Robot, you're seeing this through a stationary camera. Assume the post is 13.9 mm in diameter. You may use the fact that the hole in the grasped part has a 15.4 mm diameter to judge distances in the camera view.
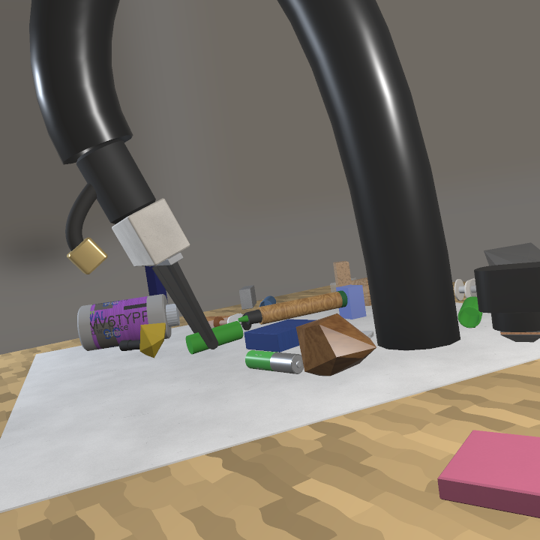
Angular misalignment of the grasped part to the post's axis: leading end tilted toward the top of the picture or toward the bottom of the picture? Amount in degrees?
5 degrees up
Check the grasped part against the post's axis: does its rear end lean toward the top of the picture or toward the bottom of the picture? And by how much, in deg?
5 degrees down
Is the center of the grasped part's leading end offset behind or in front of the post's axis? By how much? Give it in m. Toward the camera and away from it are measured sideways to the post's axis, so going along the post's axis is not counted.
Unclear from this view: probably between 0.0140 m in front and 0.0020 m in front. I'd look again from closer, or from another side.
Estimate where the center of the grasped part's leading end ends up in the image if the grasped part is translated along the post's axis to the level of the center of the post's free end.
(242, 329)
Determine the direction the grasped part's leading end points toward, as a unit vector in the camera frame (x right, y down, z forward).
[0.87, -0.23, 0.45]
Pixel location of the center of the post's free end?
(238, 320)
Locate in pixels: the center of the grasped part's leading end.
(239, 329)
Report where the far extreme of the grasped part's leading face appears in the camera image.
(235, 330)
